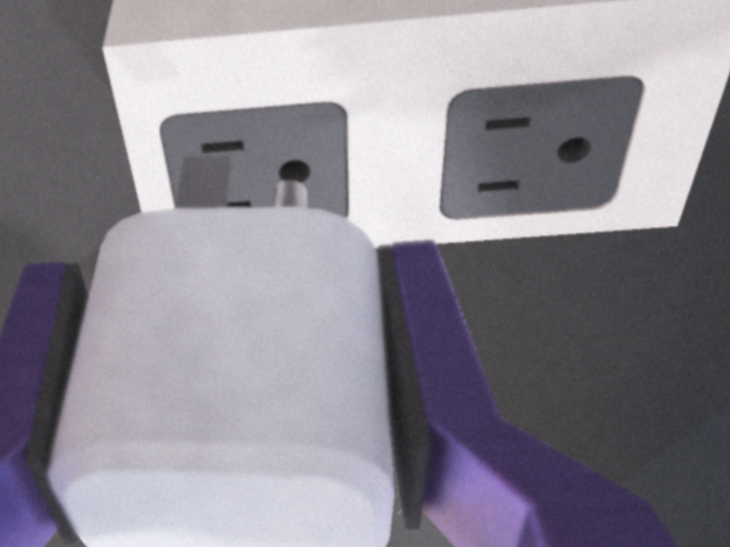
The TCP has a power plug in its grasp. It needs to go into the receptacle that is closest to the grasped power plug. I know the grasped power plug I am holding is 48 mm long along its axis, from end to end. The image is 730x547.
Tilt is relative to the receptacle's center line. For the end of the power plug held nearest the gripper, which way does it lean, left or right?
left
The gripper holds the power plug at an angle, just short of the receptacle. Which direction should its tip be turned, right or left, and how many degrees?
Left, 4 degrees
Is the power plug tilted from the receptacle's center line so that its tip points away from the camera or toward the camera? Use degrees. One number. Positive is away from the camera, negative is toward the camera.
-4
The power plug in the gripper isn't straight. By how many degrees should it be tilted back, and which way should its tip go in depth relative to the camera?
4°, tip away from the camera
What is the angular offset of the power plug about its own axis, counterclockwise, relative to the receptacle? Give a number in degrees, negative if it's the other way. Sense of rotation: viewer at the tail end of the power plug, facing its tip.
-1
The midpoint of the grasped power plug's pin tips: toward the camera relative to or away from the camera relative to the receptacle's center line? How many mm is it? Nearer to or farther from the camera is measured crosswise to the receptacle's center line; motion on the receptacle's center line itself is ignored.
Toward, 9.6 mm
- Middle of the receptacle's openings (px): [258, 175]
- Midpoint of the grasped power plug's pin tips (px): [248, 190]
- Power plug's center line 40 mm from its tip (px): [228, 453]
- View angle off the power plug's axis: 45°
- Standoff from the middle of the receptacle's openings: 14.8 mm
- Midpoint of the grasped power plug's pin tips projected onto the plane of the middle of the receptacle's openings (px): [247, 128]
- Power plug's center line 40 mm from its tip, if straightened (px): [253, 439]
